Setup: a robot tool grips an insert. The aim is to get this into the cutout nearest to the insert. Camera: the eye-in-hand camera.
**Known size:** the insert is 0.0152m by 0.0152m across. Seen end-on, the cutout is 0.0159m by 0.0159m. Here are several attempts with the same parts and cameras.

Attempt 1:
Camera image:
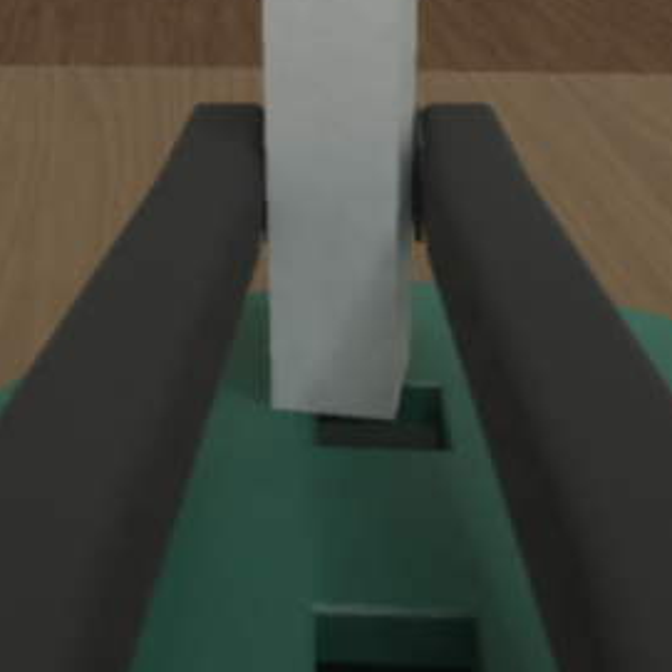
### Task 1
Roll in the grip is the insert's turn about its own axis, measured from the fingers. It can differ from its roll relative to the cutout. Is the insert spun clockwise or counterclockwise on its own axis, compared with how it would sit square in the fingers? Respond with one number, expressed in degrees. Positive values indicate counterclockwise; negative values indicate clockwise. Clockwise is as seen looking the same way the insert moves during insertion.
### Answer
-9.7

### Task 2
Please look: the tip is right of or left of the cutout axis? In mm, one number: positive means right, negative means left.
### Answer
-5

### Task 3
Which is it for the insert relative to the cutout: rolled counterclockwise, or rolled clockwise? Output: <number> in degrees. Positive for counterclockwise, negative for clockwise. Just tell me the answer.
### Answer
-10.5

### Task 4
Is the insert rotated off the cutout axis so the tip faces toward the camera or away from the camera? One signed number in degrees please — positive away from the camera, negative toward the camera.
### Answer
3.2

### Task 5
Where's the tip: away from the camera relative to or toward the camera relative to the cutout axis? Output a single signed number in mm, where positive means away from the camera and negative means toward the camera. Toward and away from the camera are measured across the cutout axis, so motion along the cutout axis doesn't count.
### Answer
5

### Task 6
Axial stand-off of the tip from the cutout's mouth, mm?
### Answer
1 mm

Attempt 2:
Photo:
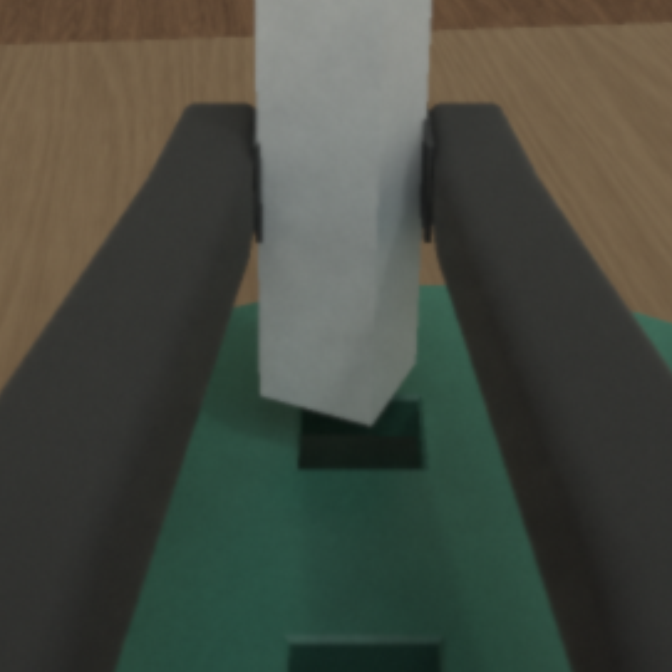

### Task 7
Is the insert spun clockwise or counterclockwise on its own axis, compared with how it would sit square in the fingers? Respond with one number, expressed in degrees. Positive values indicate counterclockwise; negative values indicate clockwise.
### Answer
-23.6

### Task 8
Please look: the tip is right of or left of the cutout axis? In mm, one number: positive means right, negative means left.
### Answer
-3

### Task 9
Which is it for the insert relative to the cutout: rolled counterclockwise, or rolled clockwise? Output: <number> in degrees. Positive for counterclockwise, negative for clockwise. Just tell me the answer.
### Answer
-23.6

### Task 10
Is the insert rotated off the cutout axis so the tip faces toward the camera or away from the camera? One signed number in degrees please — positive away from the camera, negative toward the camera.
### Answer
1.3

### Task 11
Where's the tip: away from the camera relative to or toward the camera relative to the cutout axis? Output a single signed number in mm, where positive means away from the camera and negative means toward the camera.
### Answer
0

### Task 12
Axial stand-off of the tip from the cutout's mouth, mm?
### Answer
8 mm

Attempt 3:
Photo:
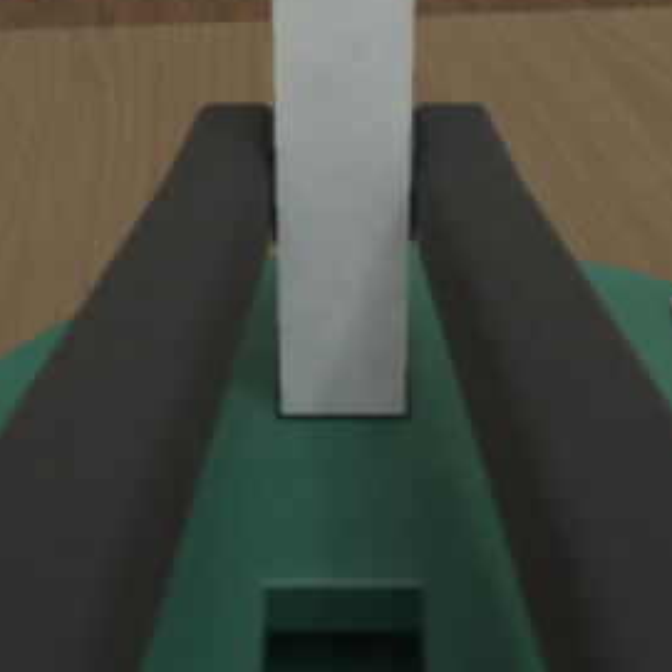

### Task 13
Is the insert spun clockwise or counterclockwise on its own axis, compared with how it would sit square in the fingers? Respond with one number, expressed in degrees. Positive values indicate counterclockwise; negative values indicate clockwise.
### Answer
0.0

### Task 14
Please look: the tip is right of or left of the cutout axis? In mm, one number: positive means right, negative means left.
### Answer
0

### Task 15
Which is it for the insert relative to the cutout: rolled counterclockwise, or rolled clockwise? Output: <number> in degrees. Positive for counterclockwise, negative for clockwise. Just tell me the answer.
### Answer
0.0

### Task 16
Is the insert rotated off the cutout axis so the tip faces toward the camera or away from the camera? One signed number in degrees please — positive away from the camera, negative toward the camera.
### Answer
0.0

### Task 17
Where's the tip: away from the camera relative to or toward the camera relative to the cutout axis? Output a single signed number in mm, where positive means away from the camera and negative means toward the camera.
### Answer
0

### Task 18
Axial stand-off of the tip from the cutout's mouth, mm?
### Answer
0 mm

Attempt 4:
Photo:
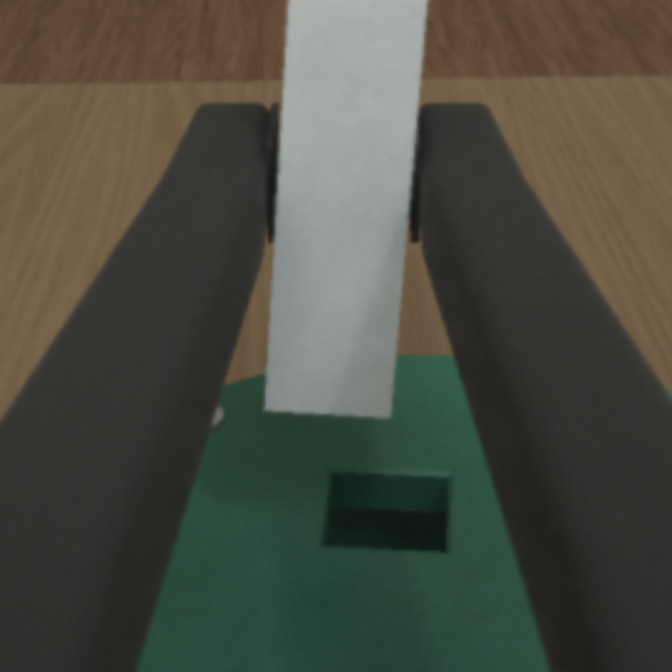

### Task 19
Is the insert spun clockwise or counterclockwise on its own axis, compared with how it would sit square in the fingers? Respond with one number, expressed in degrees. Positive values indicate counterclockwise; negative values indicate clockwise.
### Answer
0.2

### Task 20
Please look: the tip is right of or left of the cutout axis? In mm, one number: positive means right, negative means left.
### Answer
-8

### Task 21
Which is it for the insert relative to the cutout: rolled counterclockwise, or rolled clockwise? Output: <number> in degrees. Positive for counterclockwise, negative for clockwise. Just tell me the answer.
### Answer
4.5

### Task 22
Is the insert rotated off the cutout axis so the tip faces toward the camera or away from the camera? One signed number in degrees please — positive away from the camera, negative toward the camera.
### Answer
-6.3

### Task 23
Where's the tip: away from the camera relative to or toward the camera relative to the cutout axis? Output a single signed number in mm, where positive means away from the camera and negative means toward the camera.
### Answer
0

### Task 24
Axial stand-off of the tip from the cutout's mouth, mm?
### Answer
19 mm

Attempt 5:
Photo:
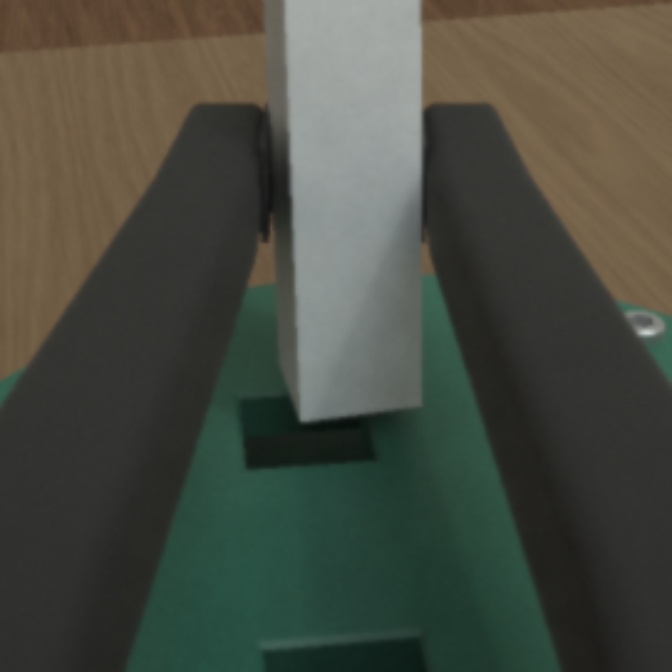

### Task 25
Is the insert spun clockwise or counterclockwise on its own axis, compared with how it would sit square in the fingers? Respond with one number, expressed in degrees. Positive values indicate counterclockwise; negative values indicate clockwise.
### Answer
12.3

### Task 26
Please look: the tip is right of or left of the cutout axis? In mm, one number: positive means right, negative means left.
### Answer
5

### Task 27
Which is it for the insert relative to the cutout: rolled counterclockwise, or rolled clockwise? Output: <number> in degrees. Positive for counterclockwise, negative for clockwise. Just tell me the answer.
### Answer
5.4

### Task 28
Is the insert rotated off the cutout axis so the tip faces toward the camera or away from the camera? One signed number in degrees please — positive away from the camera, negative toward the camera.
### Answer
-3.0

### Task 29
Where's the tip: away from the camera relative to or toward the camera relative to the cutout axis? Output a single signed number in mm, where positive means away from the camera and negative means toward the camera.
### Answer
3

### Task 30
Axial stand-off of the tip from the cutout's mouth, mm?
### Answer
4 mm

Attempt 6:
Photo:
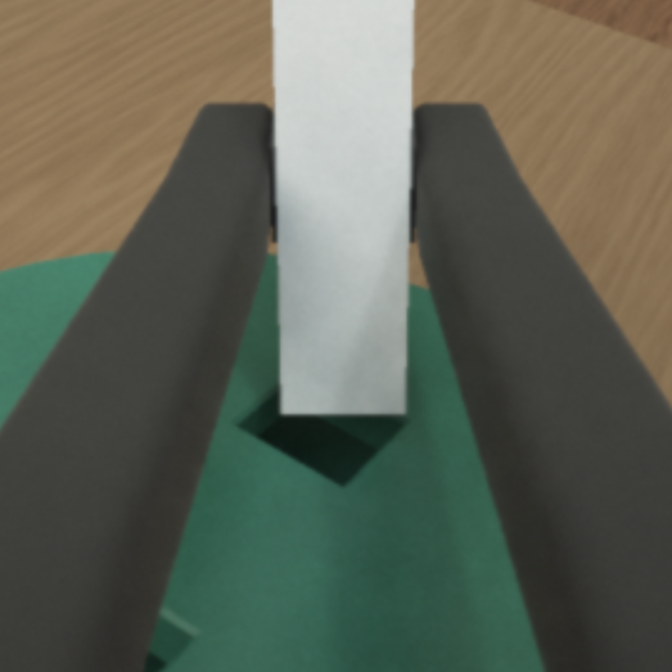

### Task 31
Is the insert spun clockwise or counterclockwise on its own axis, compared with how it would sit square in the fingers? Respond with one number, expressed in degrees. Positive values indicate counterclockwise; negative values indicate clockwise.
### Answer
0.0

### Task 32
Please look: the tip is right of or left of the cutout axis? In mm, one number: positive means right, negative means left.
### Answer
1

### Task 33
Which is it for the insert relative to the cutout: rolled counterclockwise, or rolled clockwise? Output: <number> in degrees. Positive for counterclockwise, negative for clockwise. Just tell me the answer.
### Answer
30.7

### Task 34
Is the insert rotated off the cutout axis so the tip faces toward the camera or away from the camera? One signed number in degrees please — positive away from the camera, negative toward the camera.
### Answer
-4.2

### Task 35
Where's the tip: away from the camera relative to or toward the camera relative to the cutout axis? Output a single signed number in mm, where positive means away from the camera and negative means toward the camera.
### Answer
4

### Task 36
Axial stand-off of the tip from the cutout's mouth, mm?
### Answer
4 mm

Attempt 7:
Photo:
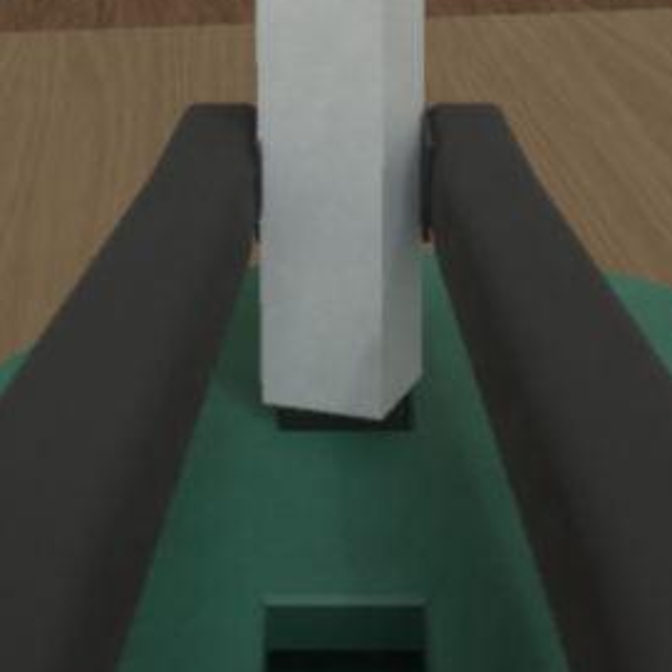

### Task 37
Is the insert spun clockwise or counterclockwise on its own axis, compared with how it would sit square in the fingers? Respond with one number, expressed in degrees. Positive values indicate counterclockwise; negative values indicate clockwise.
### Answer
-20.7

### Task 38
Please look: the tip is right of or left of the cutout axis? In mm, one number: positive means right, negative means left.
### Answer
0

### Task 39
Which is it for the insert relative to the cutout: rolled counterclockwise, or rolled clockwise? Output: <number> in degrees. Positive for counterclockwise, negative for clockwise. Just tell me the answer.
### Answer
-20.6

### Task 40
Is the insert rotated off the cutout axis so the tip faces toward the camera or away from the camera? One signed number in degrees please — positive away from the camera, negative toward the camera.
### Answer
-11.5

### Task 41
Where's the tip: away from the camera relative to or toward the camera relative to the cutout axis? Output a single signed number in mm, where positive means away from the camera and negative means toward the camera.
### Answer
-2

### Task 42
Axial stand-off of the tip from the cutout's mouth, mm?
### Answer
2 mm
